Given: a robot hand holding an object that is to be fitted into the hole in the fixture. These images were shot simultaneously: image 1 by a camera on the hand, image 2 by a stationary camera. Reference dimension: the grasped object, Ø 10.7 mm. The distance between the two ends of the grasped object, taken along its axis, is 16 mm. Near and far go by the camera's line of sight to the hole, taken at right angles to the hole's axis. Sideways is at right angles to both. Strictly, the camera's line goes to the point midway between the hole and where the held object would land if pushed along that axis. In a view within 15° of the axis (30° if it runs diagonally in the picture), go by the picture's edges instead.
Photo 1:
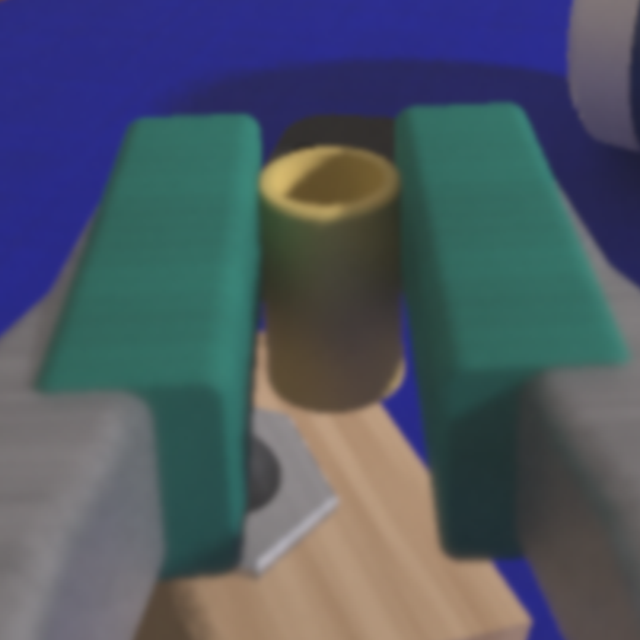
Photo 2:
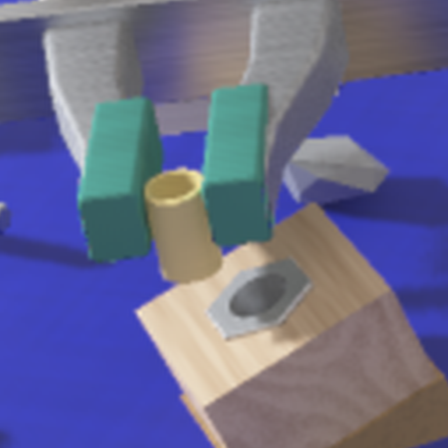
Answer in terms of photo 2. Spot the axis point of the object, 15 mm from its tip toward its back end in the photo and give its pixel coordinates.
(175, 192)
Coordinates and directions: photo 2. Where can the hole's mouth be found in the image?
(258, 295)
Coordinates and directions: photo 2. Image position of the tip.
(192, 266)
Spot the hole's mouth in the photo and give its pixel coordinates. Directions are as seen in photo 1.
(213, 466)
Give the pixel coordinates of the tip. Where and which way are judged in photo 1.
(335, 367)
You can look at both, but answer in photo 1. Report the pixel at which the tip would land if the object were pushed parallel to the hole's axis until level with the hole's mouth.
(307, 479)
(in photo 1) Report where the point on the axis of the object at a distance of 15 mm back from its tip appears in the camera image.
(329, 195)
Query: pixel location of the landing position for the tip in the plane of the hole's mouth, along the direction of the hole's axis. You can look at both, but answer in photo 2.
(217, 310)
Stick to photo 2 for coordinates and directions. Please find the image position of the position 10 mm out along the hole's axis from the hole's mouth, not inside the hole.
(234, 252)
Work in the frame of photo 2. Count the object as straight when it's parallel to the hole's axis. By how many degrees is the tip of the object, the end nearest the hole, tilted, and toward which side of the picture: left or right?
14° to the left
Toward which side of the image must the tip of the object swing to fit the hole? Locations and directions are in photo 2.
Right
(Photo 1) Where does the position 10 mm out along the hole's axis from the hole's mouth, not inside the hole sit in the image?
(237, 356)
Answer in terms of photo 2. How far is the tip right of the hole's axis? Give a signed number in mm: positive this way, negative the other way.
-7.2
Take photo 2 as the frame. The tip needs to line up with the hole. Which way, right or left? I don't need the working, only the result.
right
